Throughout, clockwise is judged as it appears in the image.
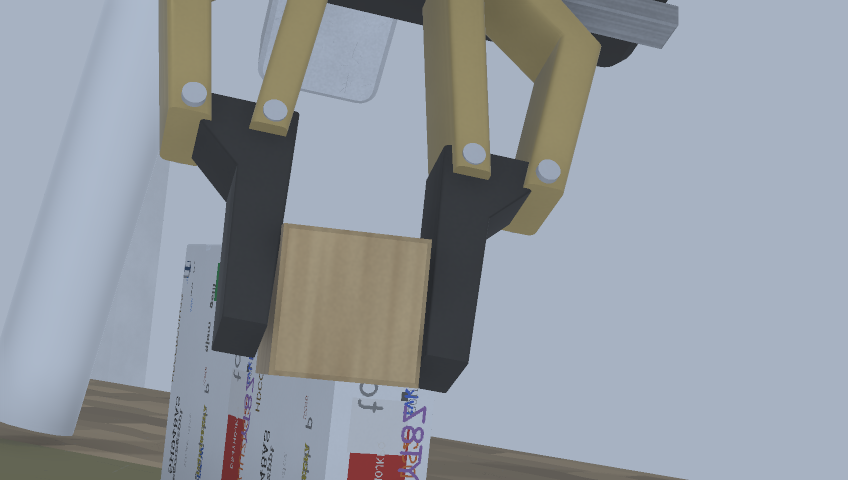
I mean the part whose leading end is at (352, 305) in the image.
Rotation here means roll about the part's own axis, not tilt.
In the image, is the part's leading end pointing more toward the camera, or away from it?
toward
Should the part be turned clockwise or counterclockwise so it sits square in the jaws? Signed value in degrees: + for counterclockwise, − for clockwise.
-5
